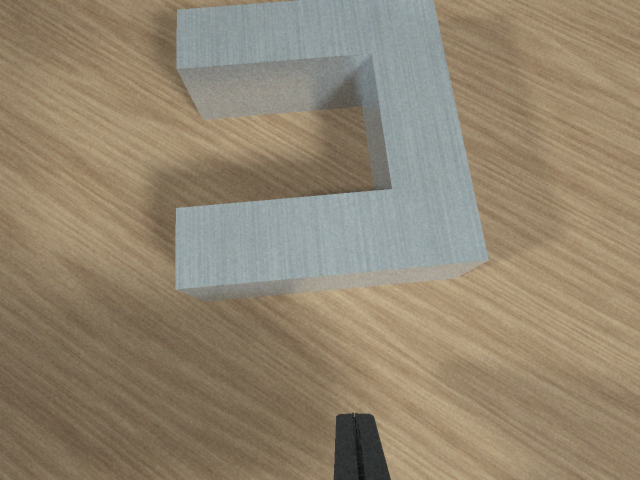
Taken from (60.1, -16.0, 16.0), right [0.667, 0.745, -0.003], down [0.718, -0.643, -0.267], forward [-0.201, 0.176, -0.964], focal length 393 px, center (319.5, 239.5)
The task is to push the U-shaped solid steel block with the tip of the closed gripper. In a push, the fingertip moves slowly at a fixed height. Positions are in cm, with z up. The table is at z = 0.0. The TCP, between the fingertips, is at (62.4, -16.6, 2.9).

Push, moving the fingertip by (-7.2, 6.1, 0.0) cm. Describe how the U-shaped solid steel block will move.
It slides along with almost no turn.
